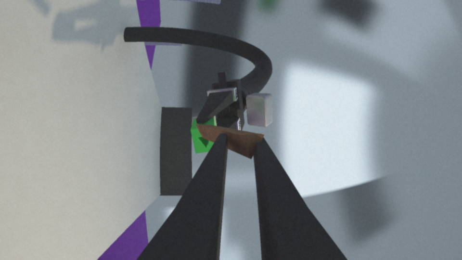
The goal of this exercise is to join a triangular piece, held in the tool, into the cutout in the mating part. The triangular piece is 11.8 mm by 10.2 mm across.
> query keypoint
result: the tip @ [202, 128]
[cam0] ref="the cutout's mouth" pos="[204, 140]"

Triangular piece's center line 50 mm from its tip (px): [226, 135]
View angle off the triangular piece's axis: 15°
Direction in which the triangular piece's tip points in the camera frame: [-0.42, -0.08, 0.91]
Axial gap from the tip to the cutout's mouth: 14 mm
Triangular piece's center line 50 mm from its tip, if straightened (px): [199, 157]
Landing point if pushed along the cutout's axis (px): [203, 123]

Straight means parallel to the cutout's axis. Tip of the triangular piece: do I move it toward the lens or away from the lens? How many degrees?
Toward the lens, 15°

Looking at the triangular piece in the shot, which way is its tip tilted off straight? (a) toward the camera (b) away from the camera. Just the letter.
b

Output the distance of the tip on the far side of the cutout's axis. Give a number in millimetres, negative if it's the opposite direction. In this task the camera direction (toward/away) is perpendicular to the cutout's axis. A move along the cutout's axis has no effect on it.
-15

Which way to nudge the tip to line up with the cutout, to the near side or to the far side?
Far side
